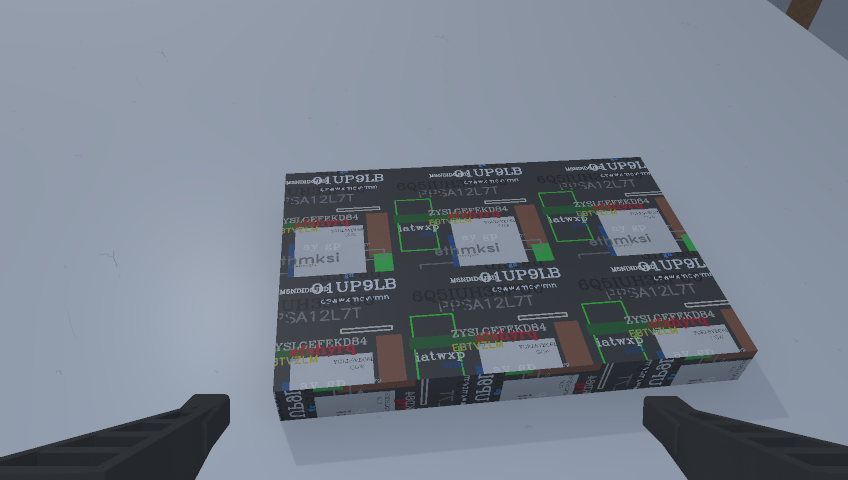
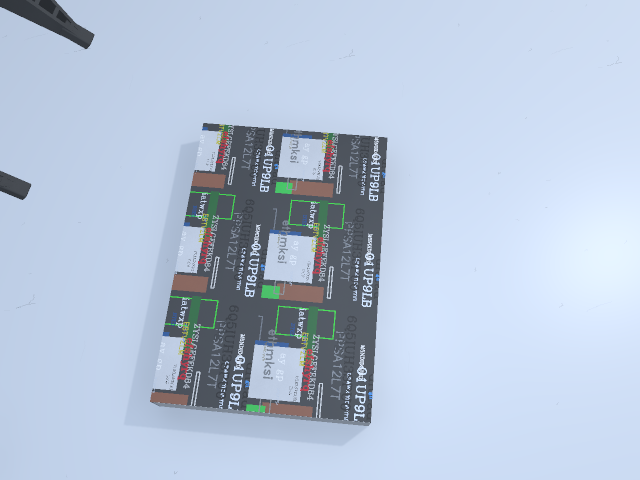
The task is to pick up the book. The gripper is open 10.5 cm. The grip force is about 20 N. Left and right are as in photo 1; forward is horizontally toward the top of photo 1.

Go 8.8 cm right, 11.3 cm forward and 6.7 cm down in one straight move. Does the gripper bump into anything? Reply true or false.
false
